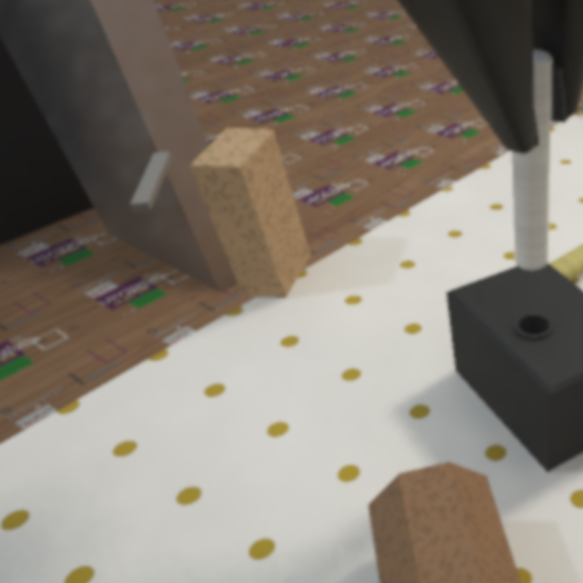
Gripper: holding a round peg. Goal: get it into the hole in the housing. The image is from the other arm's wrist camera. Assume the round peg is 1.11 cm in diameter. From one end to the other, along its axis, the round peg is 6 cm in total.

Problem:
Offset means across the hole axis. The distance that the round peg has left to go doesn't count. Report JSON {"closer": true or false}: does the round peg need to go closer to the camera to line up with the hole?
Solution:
{"closer": false}
